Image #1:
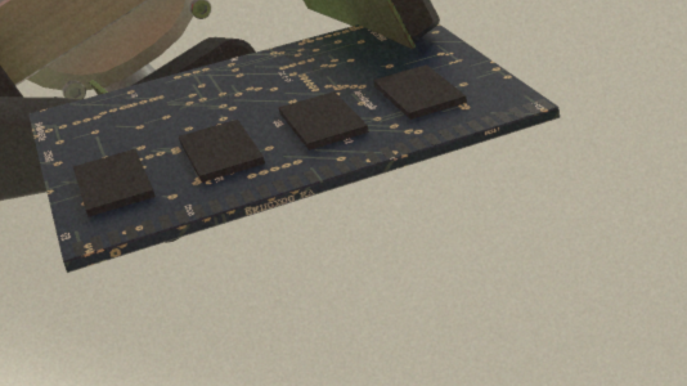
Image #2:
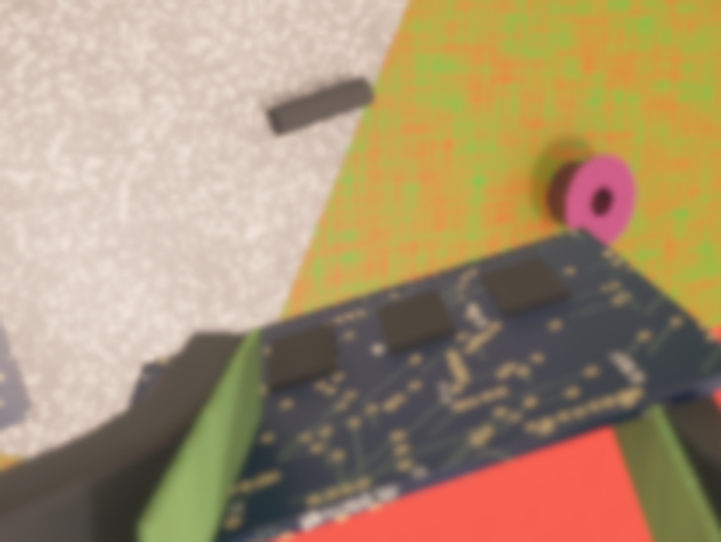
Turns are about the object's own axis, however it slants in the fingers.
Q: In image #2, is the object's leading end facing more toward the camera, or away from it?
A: away

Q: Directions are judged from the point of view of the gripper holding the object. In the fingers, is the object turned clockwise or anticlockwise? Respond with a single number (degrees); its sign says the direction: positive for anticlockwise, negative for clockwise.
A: +17

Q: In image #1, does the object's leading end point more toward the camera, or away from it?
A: toward

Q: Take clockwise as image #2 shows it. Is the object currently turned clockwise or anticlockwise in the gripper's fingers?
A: anticlockwise

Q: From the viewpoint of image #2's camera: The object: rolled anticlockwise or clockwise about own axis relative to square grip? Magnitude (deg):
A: anticlockwise, 17 deg

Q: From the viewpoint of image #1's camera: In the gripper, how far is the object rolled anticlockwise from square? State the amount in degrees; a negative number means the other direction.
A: -17
